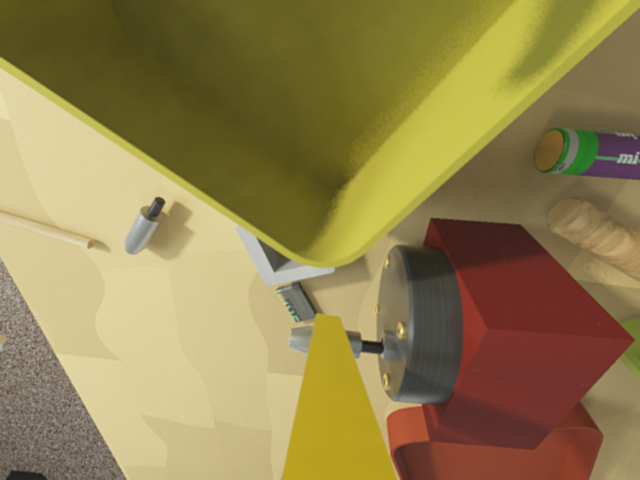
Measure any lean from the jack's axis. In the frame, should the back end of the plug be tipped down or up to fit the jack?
down
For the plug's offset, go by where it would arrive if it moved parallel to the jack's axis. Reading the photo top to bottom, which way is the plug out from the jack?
Toward the bottom
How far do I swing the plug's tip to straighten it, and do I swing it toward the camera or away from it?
7°, toward the camera
